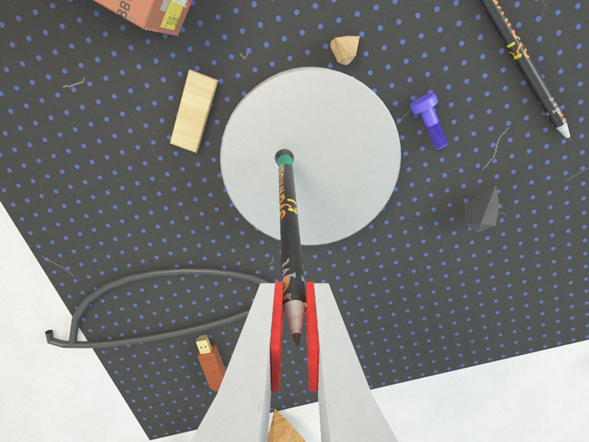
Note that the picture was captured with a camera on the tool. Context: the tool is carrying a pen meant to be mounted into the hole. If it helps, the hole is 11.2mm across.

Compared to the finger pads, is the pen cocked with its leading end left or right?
left
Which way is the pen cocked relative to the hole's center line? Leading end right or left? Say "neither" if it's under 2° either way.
left
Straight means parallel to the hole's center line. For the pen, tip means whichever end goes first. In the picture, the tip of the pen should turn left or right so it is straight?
right
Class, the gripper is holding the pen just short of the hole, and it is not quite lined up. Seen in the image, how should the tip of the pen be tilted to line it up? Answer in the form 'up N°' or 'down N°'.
down 10°
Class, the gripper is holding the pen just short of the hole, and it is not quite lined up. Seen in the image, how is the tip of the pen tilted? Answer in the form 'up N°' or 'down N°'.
up 10°
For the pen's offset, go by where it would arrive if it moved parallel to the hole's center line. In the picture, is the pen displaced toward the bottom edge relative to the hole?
No
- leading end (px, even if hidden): (285,160)
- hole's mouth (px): (284,159)
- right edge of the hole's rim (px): (294,159)
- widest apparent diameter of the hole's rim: 20 px
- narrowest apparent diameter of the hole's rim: 19 px
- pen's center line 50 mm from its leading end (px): (288,208)
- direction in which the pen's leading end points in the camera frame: [-0.05, -0.54, 0.84]
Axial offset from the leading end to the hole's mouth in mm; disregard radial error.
Hard to tell when looking along the axis: roughly 4 to 28 mm. A side view would settle it.
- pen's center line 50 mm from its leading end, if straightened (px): (282,188)
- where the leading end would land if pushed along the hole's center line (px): (285,155)
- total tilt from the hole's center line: 11°
